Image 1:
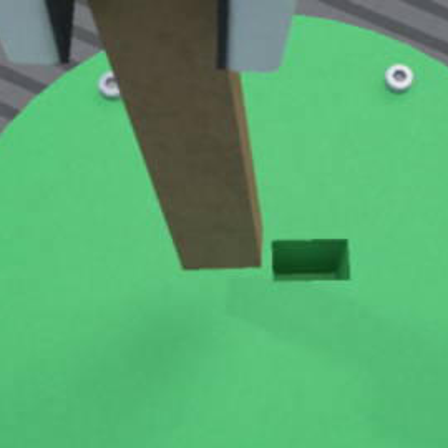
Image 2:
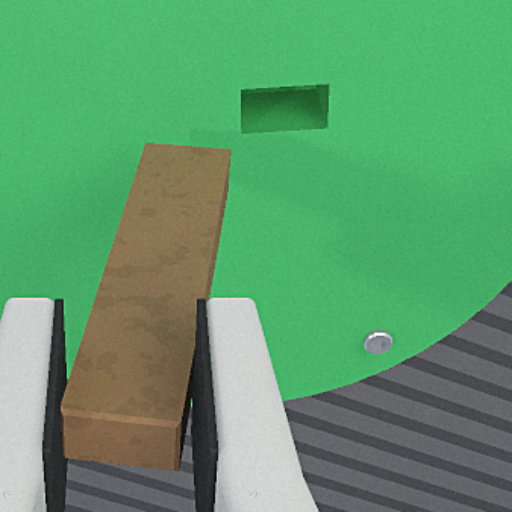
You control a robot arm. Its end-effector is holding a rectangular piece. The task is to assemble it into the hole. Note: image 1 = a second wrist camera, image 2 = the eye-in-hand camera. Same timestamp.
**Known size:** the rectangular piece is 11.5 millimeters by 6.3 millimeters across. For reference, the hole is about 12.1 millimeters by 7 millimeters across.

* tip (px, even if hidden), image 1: (223, 251)
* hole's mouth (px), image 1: (310, 260)
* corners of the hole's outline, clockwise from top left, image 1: (271, 240), (348, 238), (350, 279), (272, 281)
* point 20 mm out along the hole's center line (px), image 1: (331, 186)
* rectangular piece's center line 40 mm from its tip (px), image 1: (166, 20)
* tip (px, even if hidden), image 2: (187, 165)
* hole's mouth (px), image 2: (284, 109)
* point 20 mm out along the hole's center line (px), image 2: (302, 188)
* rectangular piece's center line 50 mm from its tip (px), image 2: (127, 408)
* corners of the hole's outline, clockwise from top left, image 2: (240, 89), (329, 83), (327, 128), (241, 133)
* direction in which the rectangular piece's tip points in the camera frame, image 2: [0.16, -0.56, 0.82]
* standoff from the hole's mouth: 9 mm
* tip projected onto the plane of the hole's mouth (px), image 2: (185, 132)
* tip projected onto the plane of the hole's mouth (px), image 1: (222, 278)
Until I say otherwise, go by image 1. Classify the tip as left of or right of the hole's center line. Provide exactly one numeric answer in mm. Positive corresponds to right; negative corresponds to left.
-13
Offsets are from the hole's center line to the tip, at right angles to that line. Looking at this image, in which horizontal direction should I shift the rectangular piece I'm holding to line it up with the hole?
To the right.
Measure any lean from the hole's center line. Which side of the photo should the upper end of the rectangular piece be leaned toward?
The right.
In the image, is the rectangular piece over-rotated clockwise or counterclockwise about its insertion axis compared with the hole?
clockwise
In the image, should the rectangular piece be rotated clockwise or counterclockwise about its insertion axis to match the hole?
counterclockwise
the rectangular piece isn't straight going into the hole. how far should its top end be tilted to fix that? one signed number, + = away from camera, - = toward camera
-2°
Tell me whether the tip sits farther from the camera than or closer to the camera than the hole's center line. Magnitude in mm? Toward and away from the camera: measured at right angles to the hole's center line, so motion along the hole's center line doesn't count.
closer, 5 mm
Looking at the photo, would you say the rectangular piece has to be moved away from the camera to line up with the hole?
Yes
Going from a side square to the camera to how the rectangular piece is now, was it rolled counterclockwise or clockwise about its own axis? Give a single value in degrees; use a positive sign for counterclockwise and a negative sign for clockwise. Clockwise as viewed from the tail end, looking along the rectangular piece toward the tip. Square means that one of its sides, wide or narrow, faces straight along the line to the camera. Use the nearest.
-15
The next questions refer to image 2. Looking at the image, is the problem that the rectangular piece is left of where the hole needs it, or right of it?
It's left of it.
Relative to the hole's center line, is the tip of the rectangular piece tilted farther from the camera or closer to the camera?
farther
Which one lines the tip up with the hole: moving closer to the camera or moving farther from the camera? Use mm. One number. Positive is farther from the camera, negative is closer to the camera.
-1
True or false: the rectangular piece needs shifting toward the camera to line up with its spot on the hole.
True
